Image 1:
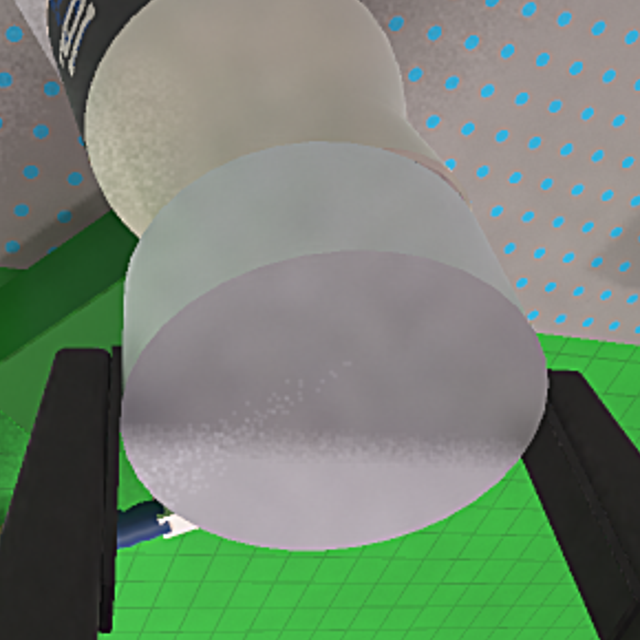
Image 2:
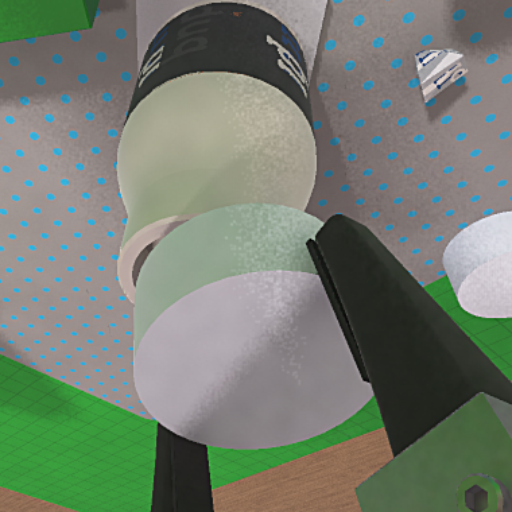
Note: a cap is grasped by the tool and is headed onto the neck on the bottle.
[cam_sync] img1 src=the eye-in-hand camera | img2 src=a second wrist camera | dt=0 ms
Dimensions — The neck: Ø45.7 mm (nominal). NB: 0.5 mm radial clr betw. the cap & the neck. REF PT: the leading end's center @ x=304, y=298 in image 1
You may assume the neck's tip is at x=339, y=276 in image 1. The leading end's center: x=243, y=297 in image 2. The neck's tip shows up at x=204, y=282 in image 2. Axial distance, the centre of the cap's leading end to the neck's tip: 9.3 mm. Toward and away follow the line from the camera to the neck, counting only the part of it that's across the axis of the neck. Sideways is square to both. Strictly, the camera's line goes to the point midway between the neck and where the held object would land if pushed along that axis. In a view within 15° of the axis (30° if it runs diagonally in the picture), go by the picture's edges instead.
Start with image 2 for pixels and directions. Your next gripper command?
Swing the cap's back end 9° left and 11° to the far side, pivoting on its leading end. Move the cap 9.7 mm left and 6.5 mm to the far side. Then slide it straight on.
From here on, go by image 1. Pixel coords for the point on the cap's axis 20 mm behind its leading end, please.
x=326, y=401
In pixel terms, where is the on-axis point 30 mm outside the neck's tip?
x=429, y=423
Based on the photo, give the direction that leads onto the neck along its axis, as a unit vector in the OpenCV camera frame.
[-0.24, -0.62, 0.75]
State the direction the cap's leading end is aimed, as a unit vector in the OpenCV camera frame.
[-0.01, -0.59, 0.81]
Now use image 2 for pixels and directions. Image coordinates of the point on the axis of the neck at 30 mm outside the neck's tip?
x=195, y=385
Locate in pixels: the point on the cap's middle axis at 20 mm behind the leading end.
x=257, y=359
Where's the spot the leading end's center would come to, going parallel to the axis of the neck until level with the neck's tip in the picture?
x=244, y=267
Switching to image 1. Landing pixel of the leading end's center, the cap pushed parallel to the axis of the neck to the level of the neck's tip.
x=281, y=257
